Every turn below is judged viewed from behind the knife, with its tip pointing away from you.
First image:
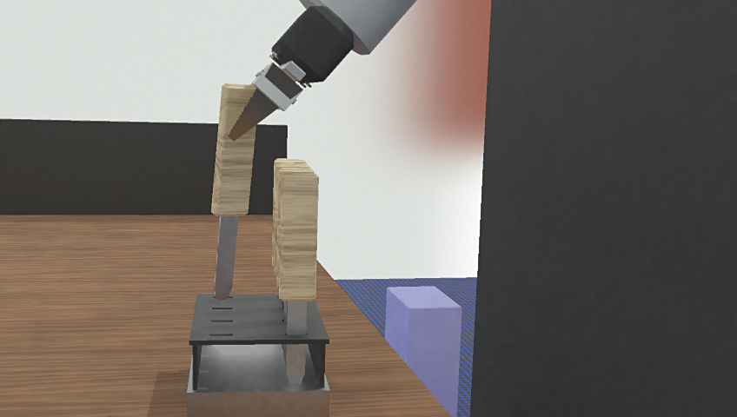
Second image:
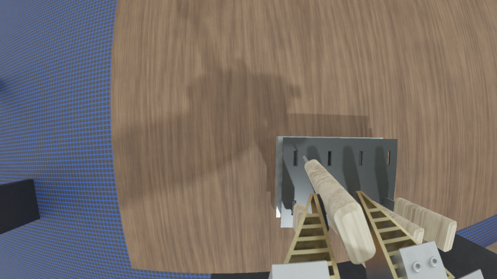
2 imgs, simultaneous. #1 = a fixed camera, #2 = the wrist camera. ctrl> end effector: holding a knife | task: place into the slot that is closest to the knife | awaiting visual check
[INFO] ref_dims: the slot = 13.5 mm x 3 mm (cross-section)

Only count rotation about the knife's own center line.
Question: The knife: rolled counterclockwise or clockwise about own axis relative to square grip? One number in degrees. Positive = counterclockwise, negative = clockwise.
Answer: 26

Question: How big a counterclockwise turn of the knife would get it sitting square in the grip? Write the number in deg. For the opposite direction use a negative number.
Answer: -26
